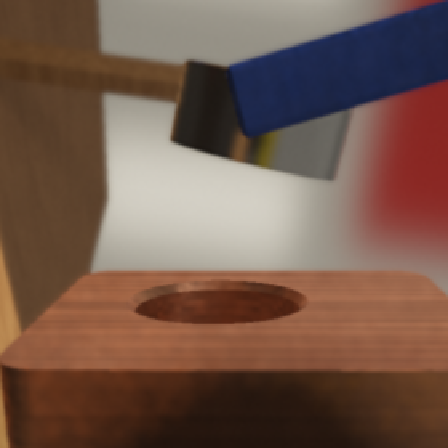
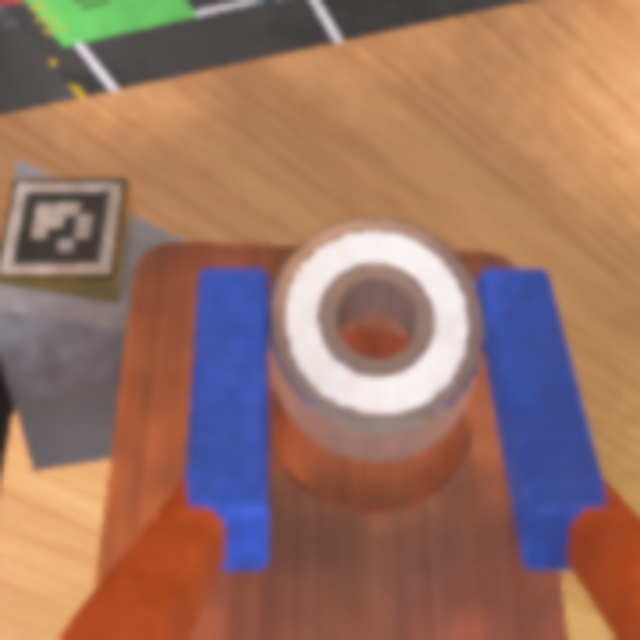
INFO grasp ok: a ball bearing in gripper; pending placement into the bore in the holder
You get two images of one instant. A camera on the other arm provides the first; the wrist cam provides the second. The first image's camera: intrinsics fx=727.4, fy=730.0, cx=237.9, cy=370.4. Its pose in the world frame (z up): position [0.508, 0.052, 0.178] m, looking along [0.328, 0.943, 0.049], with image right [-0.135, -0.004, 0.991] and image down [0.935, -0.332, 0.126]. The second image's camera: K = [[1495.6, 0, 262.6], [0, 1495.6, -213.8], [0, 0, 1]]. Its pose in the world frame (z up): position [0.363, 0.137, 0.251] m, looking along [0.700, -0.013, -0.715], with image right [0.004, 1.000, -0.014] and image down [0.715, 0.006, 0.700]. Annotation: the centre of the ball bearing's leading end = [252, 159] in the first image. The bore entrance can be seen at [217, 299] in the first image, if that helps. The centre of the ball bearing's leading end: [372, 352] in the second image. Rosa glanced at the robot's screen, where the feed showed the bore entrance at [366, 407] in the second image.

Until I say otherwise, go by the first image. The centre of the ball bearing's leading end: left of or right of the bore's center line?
right

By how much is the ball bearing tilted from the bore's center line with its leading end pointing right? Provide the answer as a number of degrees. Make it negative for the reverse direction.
-13

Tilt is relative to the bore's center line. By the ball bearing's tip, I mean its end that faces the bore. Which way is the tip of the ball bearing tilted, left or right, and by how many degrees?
Left, 13 degrees

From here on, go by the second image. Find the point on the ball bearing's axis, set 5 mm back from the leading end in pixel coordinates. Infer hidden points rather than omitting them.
[374, 334]

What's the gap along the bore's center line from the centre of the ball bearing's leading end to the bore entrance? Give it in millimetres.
18 mm

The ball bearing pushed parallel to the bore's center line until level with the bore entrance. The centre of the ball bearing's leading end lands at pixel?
[366, 447]

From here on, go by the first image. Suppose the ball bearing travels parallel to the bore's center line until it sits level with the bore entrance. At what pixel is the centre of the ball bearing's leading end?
[252, 300]

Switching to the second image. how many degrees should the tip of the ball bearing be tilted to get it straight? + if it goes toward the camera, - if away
+13°

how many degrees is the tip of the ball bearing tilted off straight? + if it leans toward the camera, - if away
-13°
